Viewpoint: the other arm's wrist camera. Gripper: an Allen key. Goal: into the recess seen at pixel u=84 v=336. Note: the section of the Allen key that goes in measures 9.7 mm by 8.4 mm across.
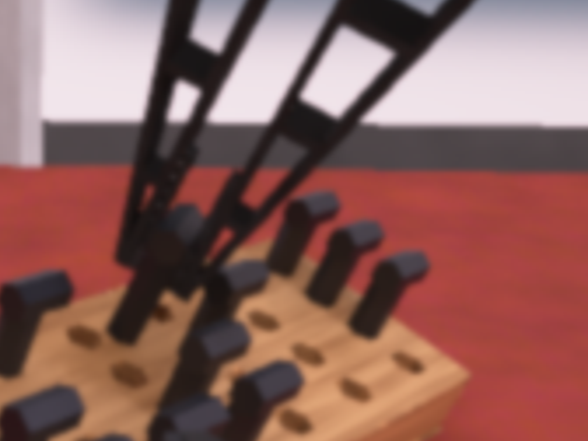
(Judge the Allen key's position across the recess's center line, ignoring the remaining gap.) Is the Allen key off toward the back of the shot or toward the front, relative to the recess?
Toward the back
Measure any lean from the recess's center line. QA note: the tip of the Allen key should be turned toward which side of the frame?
Right
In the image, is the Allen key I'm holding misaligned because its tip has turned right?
No
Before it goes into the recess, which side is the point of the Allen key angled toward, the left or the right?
It's angled toward the left.
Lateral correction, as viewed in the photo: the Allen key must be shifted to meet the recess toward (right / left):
Left
